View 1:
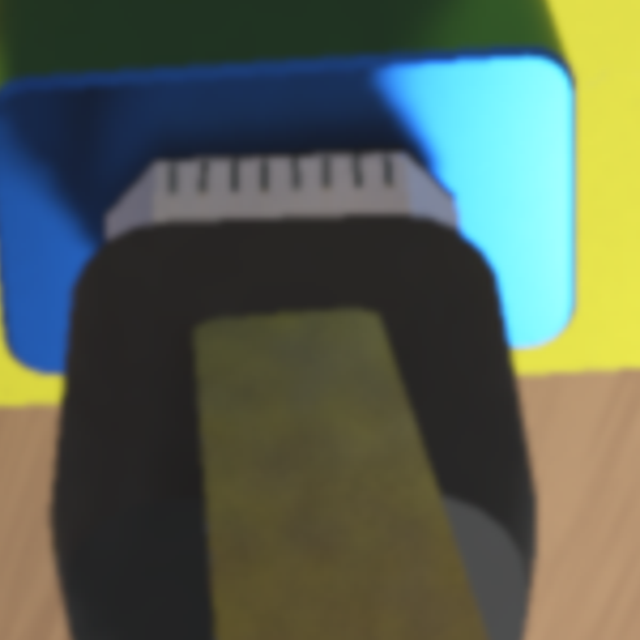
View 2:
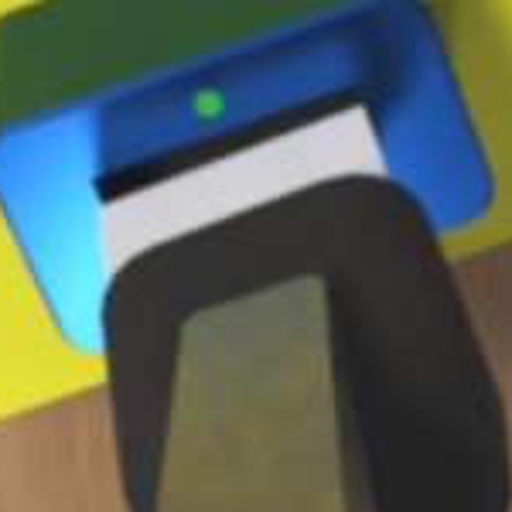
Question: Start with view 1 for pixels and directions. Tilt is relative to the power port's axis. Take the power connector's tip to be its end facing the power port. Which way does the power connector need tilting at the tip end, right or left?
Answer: Left

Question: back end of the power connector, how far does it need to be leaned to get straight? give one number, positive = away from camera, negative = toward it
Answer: +2°

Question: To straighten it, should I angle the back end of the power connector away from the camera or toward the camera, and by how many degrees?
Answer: Away from the camera, 2 degrees

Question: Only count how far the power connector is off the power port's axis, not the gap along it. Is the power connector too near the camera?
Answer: Yes

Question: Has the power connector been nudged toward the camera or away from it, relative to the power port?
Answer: Toward it

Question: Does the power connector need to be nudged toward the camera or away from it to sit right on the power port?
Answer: Away from it
